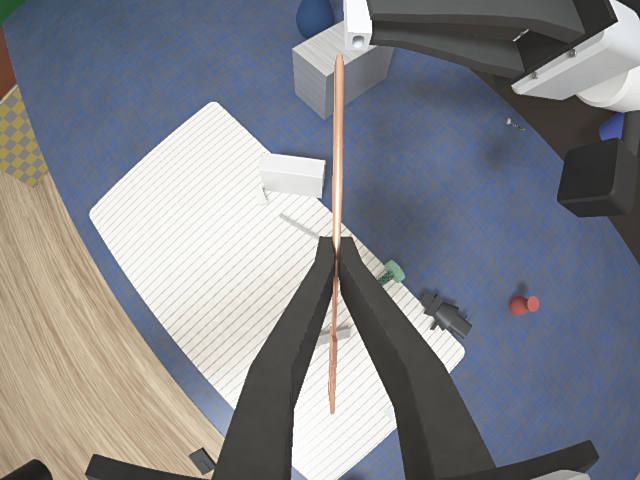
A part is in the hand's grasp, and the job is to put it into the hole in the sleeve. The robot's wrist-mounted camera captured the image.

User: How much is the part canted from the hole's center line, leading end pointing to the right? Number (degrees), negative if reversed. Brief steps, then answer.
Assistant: Leading end at [339, 55]
50 mm back along its center line: [337, 170]
If it were straight, that would be at [340, 168]
The difference has a component of 3.7 px to the left
At about 2.5 px/mm, that's 3.7 / 2.5 = 1.5 mm
Its back end leans asin(1.5 / 50) = 2° that way, so its leading end points to the right
So: 2

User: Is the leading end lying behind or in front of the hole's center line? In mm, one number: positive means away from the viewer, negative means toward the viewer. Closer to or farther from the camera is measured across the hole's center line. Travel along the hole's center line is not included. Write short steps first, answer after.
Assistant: Leading end at [339, 55], hole at [358, 41]
Gap along the axis ≈ 6.2 mm
Pushed straight in, it lands at [338, 43]
Its miss has a component of 1.9 px away from the viewer
Scale that way ≈ 1.16 px/mm
Offset = 1.9 / 1.16 = 1.6 mm
So: 1.6

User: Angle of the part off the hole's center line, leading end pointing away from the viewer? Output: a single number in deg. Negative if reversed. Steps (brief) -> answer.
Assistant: If it were straight, the part would be seen about 61° from end-on
It's seen about 67° from end-on
Its back end leans 67 - 61 = 6° away from the viewer, so its leading end points toward the viewer
So: -6

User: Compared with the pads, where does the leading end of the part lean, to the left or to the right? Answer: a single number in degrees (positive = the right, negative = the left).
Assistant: 0

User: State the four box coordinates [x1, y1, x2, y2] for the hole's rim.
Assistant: [351, 35, 364, 47]

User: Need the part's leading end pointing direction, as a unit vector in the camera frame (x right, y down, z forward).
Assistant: [0.02, -0.99, -0.14]

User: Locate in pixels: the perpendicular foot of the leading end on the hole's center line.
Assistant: [358, 53]
